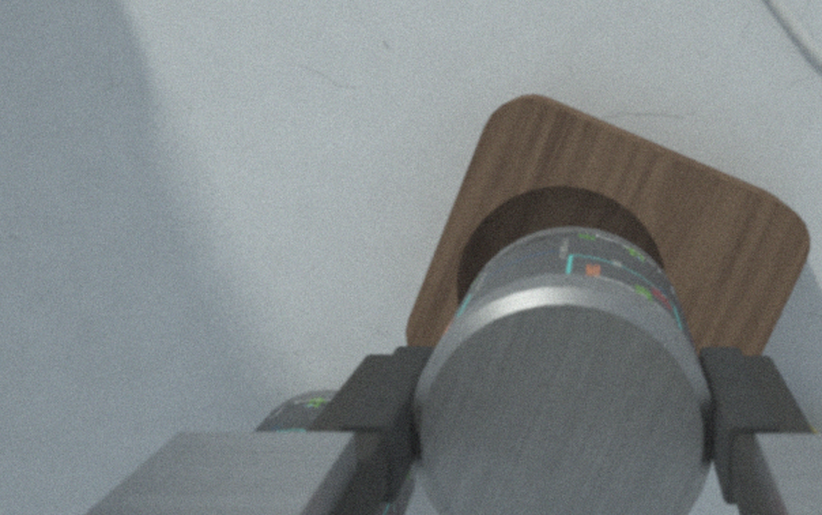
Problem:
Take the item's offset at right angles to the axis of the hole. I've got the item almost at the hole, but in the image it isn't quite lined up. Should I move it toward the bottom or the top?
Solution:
top

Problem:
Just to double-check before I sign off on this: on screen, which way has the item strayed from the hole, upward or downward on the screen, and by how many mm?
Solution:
Downward, 1 mm

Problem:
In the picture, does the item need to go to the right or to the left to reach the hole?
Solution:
It needs to go to the left.

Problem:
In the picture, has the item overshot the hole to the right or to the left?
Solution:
It has overshot to the right.

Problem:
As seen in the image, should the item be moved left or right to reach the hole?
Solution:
Left
